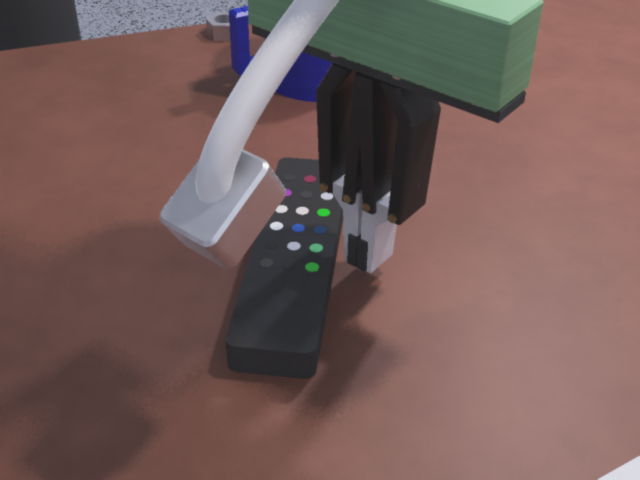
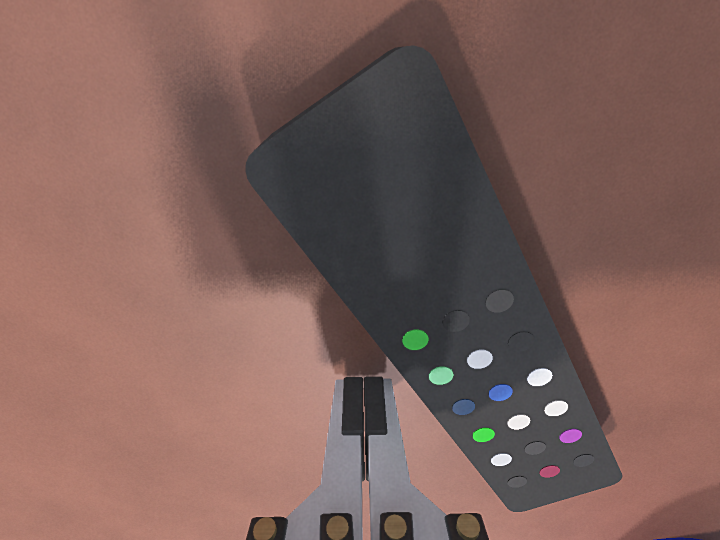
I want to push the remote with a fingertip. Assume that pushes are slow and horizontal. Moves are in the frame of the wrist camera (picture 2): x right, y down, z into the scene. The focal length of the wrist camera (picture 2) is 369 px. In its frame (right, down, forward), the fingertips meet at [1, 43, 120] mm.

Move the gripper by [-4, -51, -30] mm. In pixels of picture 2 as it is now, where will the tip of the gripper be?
[350, 235]

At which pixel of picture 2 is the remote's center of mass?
[476, 346]

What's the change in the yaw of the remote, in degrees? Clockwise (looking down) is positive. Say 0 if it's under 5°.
12
